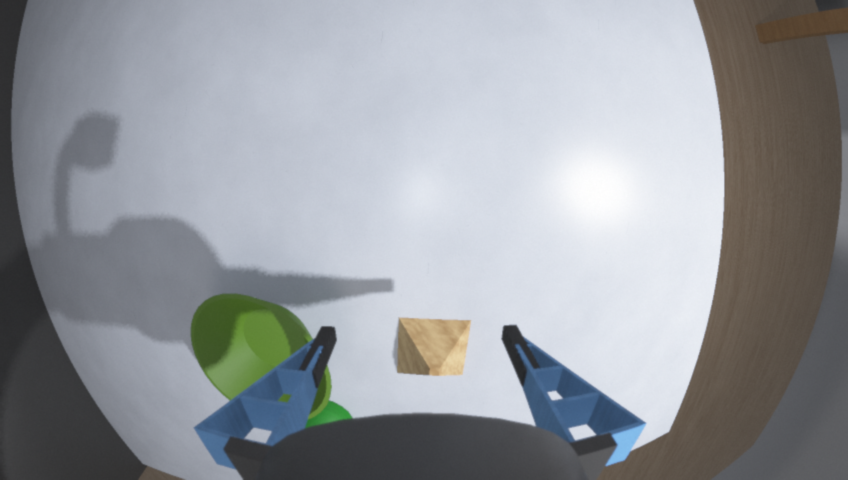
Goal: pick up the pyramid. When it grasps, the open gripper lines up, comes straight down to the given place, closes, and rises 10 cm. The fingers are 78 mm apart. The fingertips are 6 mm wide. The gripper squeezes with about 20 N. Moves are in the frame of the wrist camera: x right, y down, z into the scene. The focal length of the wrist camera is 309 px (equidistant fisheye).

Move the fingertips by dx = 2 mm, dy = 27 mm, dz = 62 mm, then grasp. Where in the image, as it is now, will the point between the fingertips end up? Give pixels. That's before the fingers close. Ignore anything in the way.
[424, 344]

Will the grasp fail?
Yes.

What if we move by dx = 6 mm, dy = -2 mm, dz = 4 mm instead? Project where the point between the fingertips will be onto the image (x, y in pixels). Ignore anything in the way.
[431, 327]

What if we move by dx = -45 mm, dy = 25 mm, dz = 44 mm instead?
[348, 350]
